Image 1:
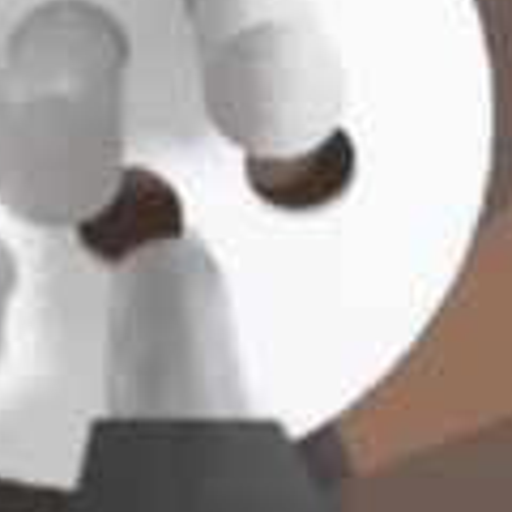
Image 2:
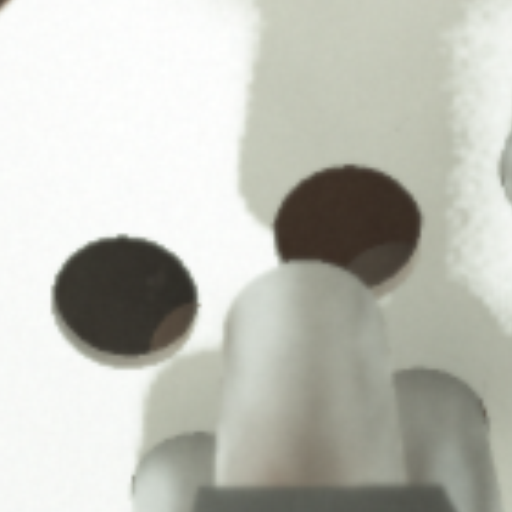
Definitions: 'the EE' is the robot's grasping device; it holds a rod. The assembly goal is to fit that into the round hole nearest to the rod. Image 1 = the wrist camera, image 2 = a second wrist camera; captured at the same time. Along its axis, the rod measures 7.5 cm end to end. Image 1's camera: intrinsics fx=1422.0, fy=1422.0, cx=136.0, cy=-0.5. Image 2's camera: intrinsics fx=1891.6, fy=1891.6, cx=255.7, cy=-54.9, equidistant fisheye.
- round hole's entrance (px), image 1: x=128, y=219
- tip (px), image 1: x=169, y=297
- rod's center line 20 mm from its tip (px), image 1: x=174, y=380
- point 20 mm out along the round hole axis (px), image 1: x=128, y=283
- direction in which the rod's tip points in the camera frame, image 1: [0.00, -0.24, 0.97]
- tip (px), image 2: x=304, y=335
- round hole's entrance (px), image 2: x=348, y=236
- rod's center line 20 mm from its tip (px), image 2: x=308, y=440
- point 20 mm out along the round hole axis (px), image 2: x=357, y=318
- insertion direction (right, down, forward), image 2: [0.00, -0.24, 0.97]
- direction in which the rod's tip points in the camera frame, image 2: [0.00, -0.24, 0.97]
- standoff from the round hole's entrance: 23.6 mm
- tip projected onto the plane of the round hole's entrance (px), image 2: x=299, y=235
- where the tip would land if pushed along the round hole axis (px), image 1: x=165, y=219

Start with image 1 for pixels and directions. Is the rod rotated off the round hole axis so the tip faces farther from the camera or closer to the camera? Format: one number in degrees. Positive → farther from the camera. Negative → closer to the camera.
0

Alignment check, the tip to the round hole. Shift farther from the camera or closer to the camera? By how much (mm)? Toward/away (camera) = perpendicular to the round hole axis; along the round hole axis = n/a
closer, 0.2 mm
